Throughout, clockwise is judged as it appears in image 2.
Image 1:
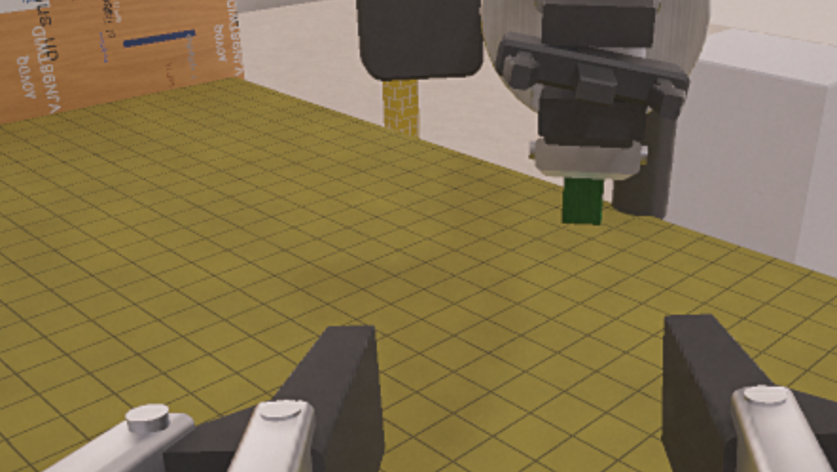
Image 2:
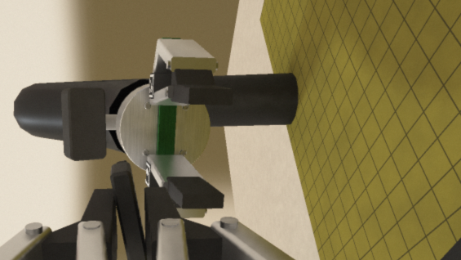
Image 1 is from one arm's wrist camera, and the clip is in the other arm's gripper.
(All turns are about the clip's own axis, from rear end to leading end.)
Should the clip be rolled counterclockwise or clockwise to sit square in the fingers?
Clockwise

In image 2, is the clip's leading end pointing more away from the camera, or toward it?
Away

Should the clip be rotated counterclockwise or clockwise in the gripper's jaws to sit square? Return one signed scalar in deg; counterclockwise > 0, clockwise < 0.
-9
